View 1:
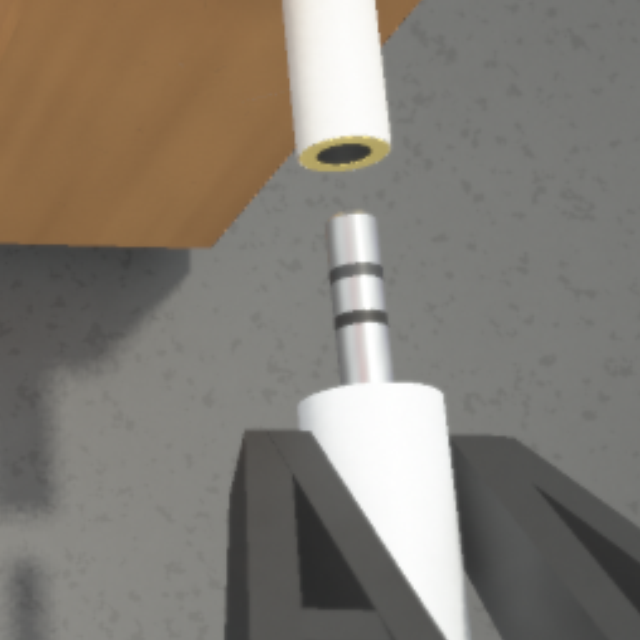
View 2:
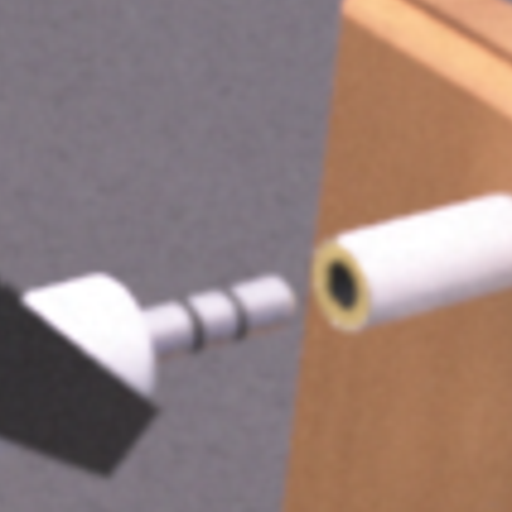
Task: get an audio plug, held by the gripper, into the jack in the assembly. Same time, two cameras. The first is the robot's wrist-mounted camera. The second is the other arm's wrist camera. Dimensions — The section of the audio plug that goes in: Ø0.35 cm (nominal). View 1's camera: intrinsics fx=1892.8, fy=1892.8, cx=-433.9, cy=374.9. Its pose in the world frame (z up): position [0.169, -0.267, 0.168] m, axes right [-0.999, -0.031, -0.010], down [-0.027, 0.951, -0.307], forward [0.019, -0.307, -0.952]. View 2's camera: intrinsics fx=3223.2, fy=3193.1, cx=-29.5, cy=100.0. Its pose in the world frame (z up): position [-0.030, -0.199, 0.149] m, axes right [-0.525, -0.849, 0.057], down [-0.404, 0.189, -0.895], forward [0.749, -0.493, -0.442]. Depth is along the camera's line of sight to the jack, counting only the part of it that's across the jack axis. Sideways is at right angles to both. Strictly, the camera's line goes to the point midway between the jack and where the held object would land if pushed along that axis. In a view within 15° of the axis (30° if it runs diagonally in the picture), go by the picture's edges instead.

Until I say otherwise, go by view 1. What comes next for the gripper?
It's lined up and straight, so push it straight in.
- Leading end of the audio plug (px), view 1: (349, 216)
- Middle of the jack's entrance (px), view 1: (343, 153)
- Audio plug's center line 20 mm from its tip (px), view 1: (378, 486)
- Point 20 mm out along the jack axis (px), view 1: (371, 417)
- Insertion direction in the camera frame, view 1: [0.03, -0.95, 0.31]
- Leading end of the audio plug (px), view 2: (283, 301)
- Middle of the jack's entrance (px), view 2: (342, 285)
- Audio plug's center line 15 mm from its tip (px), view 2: (98, 351)
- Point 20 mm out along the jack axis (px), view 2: (97, 352)
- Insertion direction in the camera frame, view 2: [0.85, -0.19, 0.49]
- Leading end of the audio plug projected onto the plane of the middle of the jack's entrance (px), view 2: (342, 285)
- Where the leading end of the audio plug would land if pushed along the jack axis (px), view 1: (343, 153)
